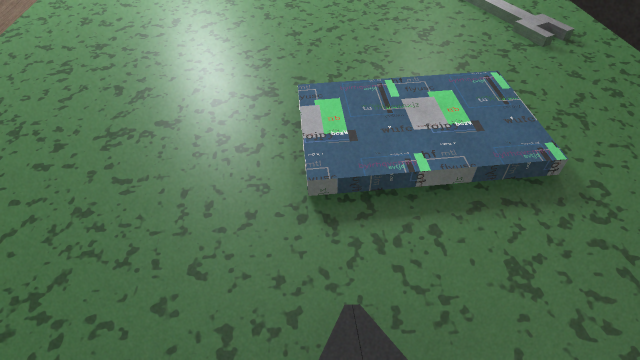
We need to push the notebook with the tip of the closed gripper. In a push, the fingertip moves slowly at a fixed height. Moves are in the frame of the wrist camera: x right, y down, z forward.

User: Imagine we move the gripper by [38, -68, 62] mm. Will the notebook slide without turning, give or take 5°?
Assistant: Yes.
